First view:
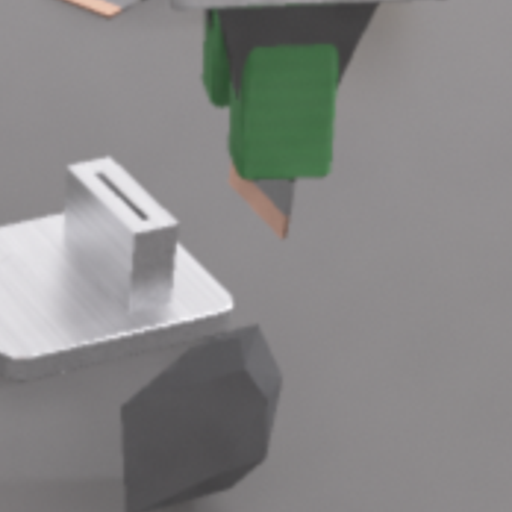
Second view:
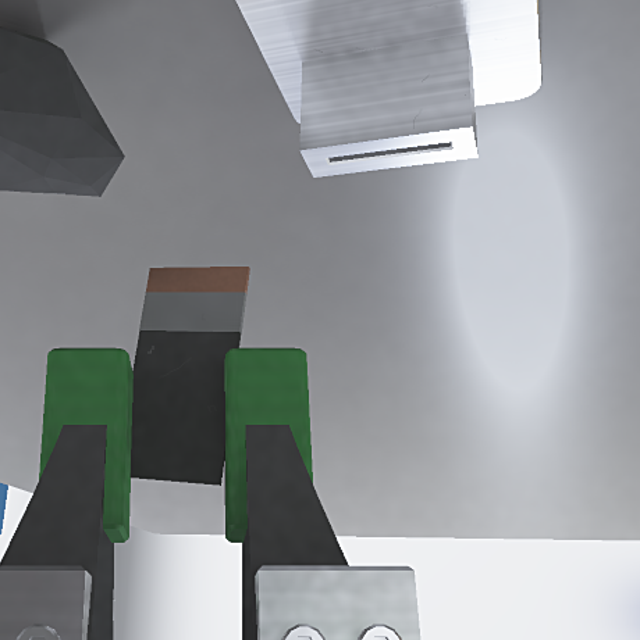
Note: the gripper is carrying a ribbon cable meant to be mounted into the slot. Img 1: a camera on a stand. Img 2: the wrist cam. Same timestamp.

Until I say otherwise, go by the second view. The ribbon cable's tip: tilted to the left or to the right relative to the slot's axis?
Right
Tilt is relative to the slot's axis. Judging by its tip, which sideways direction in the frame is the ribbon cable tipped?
Right
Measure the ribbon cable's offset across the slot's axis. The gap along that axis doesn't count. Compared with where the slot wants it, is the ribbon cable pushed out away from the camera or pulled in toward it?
Pushed out
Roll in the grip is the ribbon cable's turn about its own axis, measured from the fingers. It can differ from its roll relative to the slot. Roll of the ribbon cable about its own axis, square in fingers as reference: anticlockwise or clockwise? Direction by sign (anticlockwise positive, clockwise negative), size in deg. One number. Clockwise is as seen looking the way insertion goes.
21
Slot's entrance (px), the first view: (121, 194)
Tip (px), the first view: (257, 210)
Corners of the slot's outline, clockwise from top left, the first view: (93, 171), (101, 169), (150, 217), (142, 219)
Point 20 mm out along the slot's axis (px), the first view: (130, 81)
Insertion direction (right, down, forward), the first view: [-0.01, 0.82, 0.57]
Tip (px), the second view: (199, 268)
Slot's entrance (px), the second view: (388, 153)
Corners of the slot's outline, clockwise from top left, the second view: (327, 159), (449, 143), (451, 148), (330, 164)
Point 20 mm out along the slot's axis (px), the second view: (390, 290)
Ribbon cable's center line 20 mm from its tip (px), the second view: (179, 399)
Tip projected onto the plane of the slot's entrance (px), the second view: (203, 199)
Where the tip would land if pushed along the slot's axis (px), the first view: (250, 275)
